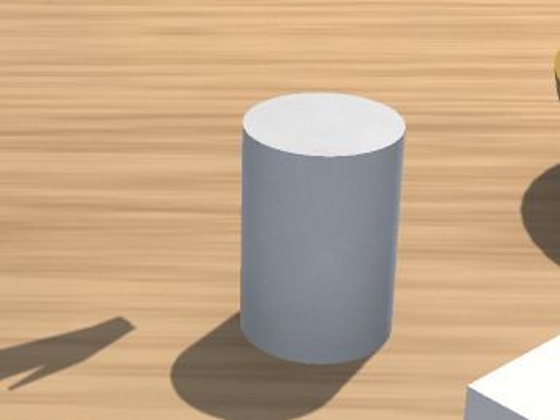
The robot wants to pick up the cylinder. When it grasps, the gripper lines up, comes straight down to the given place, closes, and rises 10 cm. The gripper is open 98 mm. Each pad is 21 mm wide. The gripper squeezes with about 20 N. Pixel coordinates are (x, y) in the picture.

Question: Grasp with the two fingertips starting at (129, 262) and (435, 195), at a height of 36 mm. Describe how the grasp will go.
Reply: It's held firmly, and lifts cleanly.
